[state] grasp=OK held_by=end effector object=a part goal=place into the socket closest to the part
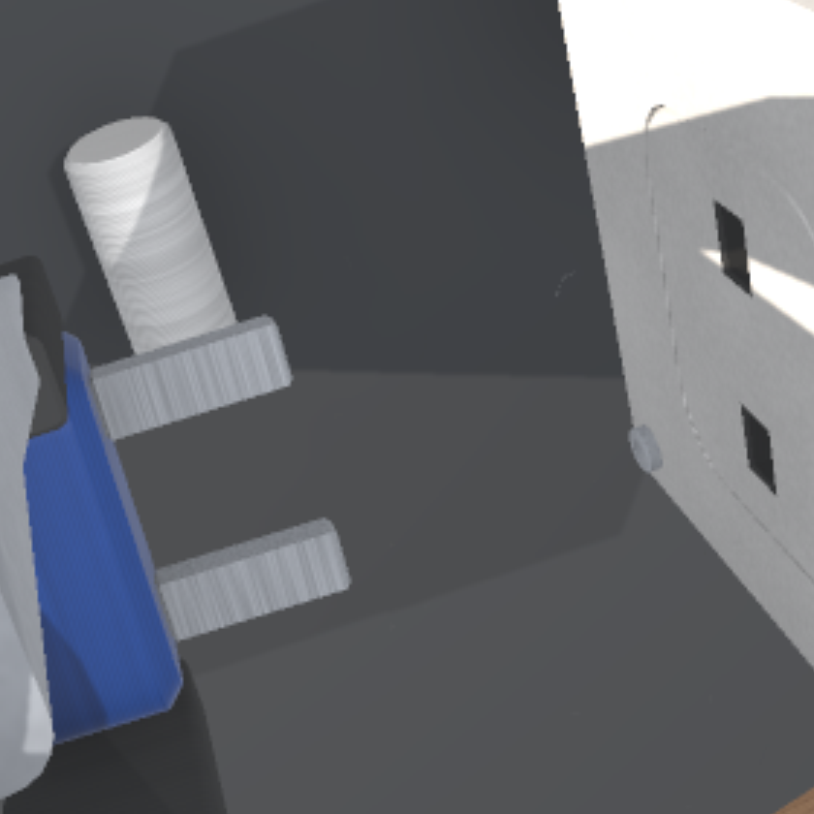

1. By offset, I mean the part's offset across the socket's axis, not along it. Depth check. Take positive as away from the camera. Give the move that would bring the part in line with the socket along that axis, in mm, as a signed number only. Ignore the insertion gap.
-9.1

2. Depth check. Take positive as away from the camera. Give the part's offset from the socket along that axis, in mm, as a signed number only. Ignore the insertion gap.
+9.1

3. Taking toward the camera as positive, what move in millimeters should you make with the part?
9.1 mm

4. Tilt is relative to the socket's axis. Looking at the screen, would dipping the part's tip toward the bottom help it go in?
No

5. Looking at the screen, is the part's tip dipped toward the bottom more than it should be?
Yes

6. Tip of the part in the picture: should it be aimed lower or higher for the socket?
higher

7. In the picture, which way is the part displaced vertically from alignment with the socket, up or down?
Up

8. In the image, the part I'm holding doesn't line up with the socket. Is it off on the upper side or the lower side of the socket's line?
upper
